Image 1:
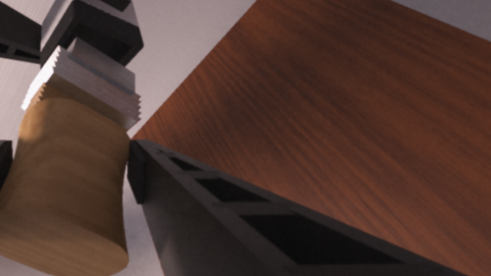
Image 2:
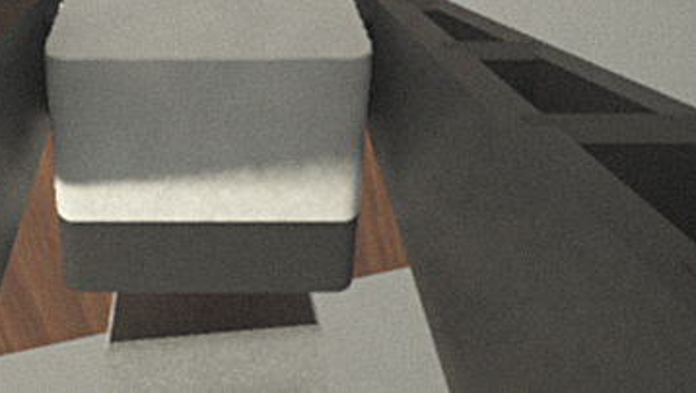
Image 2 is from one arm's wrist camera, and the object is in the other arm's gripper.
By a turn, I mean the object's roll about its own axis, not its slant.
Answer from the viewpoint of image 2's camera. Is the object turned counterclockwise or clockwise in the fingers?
counterclockwise
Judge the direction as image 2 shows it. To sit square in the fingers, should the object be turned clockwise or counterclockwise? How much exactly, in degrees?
clockwise, 31°
